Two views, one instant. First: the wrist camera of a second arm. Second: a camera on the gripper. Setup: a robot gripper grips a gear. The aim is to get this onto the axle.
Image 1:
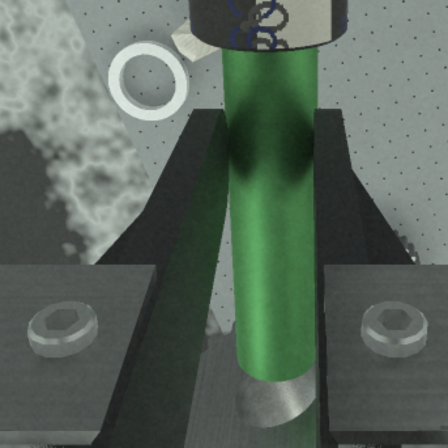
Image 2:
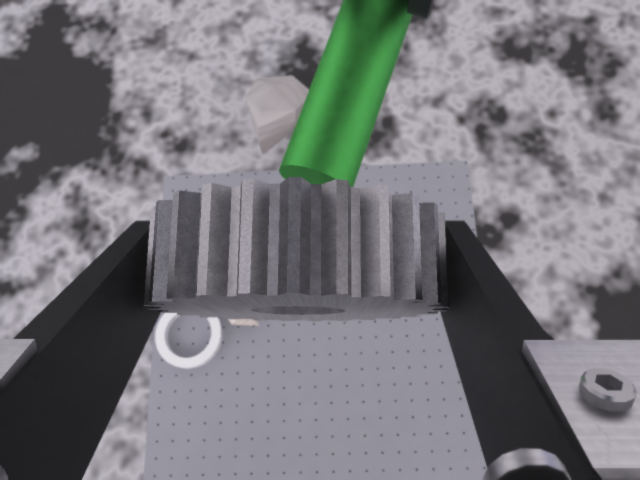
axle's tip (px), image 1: [276, 353]
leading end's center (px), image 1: [277, 390]
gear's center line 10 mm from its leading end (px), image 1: [296, 431]
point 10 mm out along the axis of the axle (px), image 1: [277, 400]
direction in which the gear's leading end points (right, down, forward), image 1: [-0.32, -0.86, -0.40]
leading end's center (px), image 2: [299, 224]
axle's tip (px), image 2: [314, 183]
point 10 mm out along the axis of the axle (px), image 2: [295, 236]
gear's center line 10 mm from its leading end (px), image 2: [298, 282]
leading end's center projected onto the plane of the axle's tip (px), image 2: [314, 183]
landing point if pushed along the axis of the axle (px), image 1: [276, 353]

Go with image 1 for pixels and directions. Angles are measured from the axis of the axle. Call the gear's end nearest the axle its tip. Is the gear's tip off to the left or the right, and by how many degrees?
The left, 19°

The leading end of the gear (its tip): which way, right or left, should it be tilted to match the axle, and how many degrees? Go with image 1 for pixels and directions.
Right, 19°
